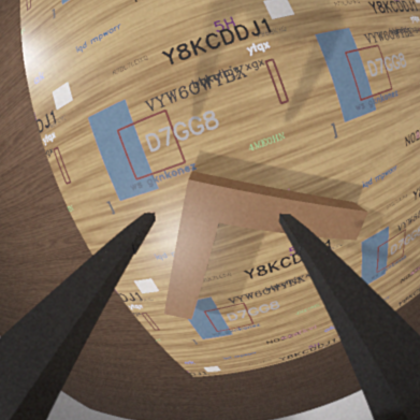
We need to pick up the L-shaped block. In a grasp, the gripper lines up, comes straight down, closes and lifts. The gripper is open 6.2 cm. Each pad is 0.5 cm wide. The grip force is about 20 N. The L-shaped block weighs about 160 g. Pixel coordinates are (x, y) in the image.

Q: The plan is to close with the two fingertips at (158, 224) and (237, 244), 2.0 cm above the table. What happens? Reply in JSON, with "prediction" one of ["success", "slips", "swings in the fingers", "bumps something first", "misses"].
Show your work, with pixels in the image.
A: Way in: clear.
The fingers overlap it by 0.4 cm from their tips.
Width at the pads: 2.6 cm
Once gripped, the pads press on it head-on.
Weight: about 160 g
Center of mass: (239, 239), 3.5 cm horizontally from the middle of where it's gripped
The pads can hold that.
Answer: {"prediction": "success"}
